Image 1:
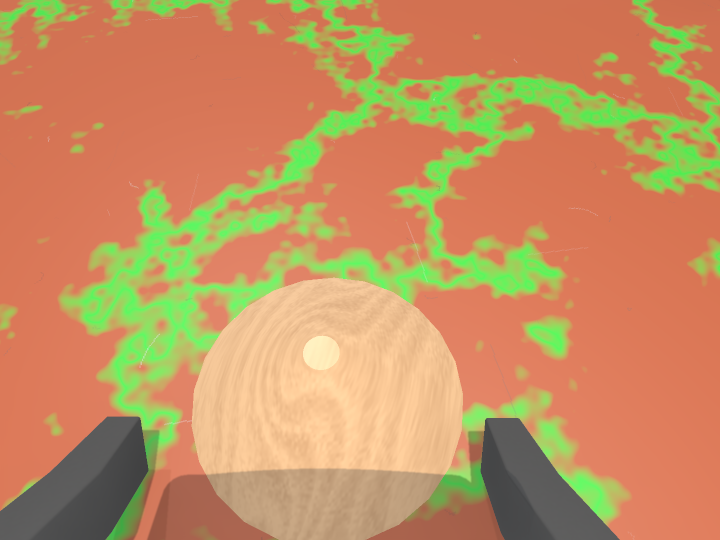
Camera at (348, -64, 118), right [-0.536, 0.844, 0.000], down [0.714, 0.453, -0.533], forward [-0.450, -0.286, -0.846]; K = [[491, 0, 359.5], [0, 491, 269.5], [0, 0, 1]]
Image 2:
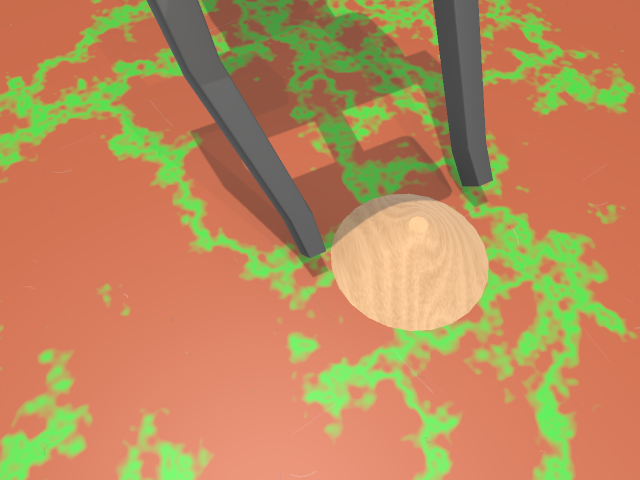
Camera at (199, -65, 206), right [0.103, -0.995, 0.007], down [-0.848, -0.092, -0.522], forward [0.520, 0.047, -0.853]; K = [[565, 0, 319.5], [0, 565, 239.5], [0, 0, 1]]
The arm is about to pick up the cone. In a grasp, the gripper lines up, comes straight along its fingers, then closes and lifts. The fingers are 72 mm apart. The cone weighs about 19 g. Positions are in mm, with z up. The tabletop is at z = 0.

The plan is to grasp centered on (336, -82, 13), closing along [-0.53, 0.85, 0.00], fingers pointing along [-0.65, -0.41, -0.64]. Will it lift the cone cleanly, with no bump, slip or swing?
No.
